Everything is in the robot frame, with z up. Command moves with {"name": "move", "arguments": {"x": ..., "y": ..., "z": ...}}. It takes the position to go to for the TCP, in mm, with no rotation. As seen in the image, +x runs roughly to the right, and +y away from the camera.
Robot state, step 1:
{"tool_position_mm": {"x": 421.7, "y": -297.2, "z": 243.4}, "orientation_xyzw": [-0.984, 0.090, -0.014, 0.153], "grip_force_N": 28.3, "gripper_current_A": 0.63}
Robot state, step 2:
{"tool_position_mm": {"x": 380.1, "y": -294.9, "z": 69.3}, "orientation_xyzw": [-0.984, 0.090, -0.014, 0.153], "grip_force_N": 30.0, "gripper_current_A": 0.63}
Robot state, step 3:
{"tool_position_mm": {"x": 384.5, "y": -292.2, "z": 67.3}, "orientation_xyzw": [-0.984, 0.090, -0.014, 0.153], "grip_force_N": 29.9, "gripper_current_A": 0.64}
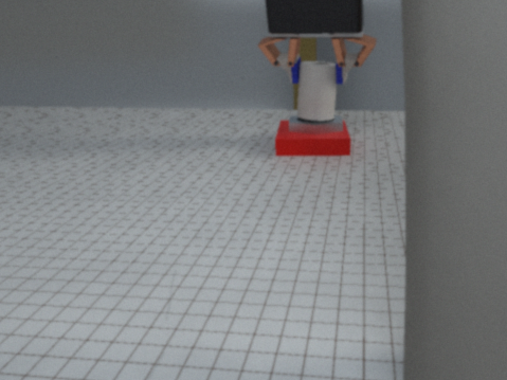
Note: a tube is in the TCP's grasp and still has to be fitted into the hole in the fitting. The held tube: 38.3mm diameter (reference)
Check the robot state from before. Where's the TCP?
{"x": 384.5, "y": -292.2, "z": 67.3}
